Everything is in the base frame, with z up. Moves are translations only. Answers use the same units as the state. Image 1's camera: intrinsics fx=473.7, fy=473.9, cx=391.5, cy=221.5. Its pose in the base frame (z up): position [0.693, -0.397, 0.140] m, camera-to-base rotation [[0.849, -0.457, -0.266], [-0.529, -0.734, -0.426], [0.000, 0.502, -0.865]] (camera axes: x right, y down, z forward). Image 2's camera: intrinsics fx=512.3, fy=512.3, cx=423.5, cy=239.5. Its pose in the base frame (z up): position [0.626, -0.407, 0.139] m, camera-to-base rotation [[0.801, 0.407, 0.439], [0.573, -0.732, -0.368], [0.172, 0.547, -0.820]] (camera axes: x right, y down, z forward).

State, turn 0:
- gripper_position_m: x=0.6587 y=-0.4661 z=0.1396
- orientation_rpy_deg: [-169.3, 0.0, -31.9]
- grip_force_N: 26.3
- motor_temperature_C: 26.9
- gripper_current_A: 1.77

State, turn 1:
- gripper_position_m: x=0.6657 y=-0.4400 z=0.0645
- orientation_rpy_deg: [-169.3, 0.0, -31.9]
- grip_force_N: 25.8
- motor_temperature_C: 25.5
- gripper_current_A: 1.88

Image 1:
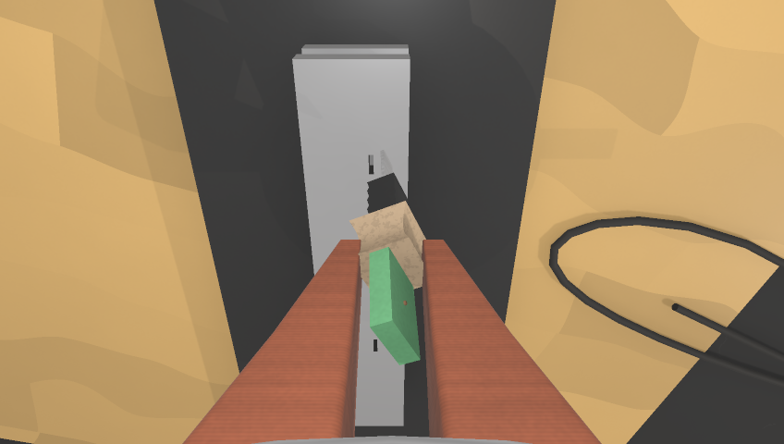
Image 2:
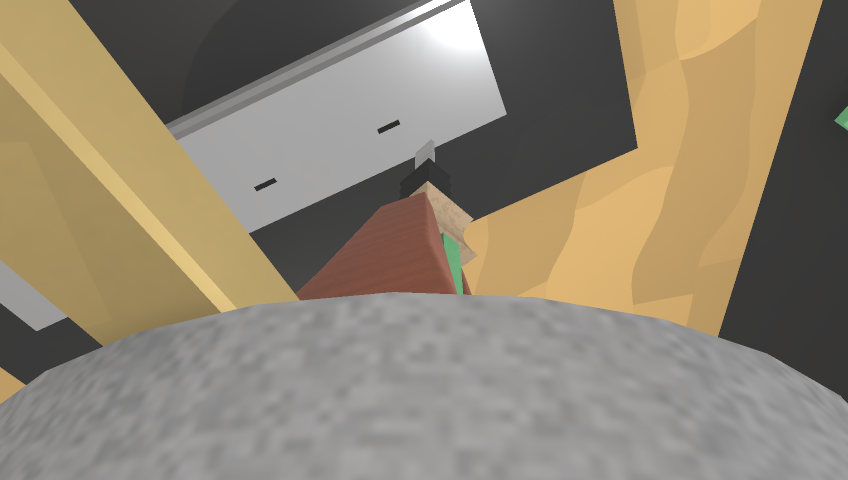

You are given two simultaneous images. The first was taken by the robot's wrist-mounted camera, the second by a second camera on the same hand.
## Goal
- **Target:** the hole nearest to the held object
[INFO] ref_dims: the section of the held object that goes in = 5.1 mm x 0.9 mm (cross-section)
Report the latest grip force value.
25.8 N
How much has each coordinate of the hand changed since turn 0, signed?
x=0.0070 y=0.0261 z=-0.0751
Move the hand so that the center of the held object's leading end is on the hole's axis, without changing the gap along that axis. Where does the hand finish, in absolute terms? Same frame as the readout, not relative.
x=0.6591 y=-0.4427 z=0.0645
